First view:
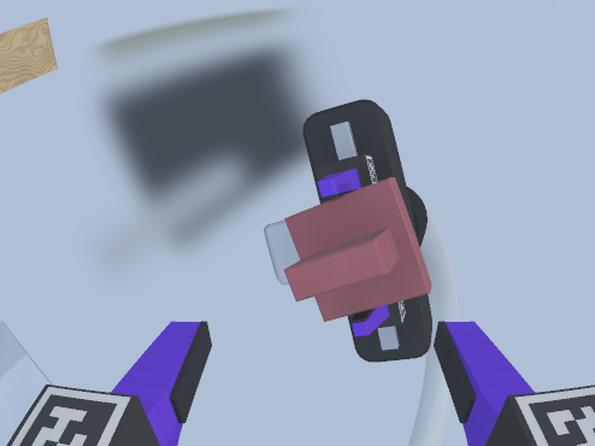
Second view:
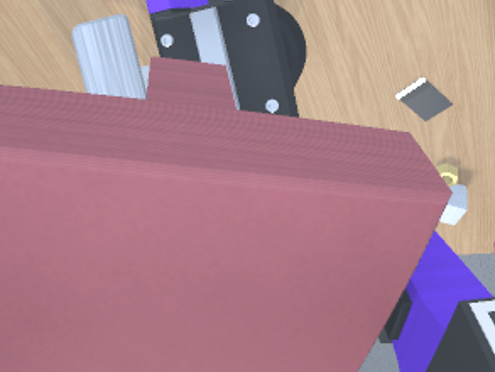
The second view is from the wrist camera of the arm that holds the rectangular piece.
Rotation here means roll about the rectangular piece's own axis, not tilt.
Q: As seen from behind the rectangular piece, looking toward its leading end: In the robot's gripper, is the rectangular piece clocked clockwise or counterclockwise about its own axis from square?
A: clockwise
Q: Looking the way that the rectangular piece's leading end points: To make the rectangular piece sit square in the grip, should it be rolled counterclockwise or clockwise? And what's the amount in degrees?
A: counterclockwise, 7.7 degrees
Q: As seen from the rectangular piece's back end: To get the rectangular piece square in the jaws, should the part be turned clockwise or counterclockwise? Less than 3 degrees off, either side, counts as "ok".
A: counterclockwise
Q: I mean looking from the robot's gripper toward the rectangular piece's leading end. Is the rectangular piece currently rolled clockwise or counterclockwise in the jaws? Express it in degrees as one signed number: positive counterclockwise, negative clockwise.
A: -7.7
